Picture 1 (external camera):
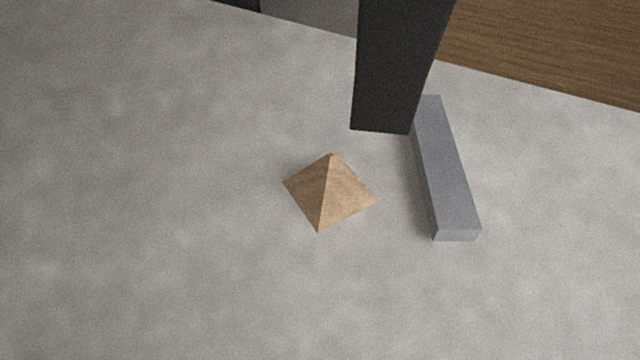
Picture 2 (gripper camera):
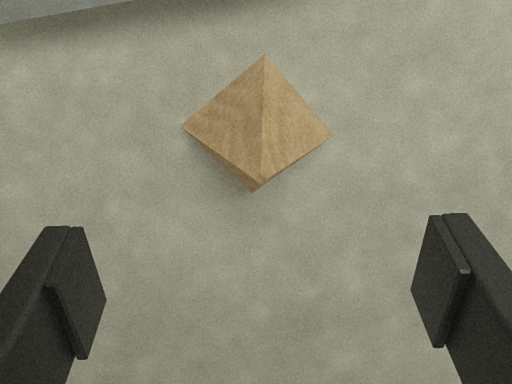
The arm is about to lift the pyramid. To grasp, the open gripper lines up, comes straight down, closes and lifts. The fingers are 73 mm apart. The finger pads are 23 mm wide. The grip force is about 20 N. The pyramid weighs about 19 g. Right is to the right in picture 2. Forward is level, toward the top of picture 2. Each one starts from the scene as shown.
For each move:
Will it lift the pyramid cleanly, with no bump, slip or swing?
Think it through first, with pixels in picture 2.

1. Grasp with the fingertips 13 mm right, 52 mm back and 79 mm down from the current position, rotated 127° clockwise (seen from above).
Open fingertips: (235, 267) and (338, 160)
Their height above the table: 24 mm
Way in: clear.
Between the pads: nothing. They close 3 mm to the side of it.
Answer: No.

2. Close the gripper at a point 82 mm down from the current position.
Open fingertips: (155, 108) and (349, 102)
Their height above the table: 21 mm
Way in: clear.
The fingers overlap it by 8 mm from their tips.
They meet a corner or a slope.
That's too steep for friction to hold.
Answer: No.
